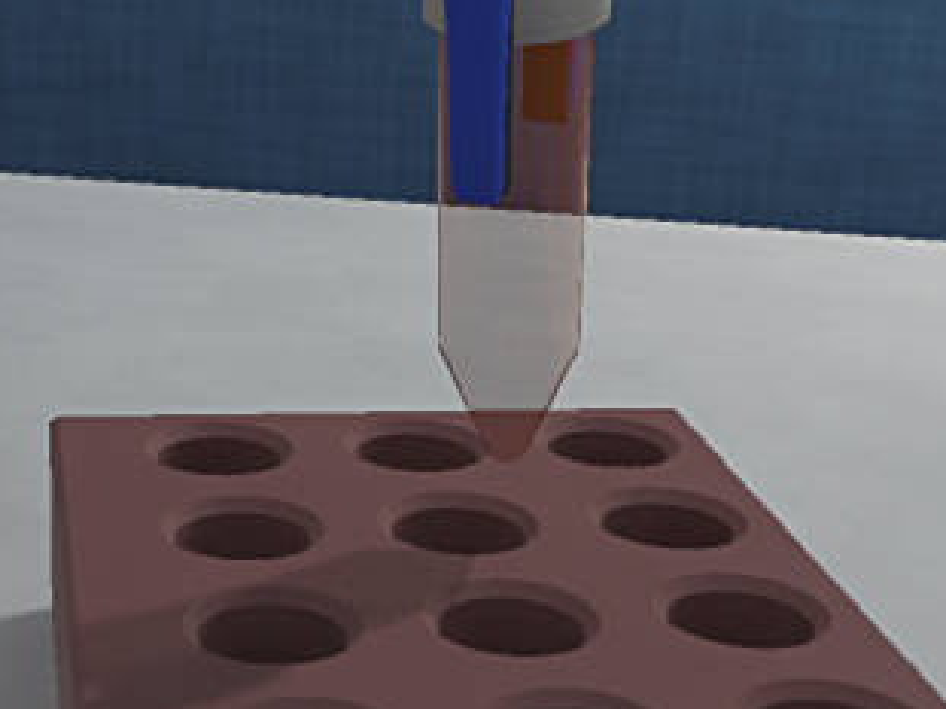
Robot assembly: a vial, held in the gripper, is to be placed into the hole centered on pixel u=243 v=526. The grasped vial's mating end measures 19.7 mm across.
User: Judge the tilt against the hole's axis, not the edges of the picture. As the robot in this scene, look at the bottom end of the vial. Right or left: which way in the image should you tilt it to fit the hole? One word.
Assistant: left
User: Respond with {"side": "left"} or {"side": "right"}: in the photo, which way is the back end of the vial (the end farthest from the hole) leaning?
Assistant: {"side": "left"}
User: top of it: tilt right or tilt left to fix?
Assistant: right
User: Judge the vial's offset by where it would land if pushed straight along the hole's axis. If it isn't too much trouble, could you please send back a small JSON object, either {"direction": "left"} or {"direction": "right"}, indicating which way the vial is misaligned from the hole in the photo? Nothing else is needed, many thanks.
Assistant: {"direction": "right"}
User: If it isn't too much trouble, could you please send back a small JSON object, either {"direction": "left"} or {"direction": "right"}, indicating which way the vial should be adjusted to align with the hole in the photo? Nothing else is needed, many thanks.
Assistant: {"direction": "left"}
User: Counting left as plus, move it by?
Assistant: 38 mm
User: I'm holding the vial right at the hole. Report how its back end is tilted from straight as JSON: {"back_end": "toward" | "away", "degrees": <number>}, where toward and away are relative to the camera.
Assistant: {"back_end": "toward", "degrees": 10}
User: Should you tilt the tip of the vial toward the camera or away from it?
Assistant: toward
